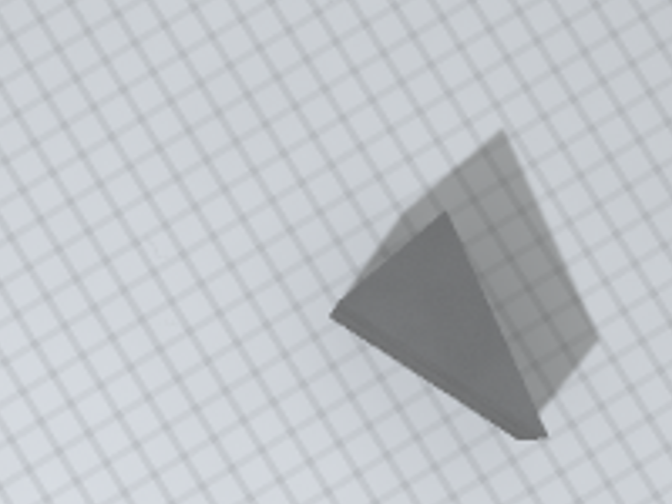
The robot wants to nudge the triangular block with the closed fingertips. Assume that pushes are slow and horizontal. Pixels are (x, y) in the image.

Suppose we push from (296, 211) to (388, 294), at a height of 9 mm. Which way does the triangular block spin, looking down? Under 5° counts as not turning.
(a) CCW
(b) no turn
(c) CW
b
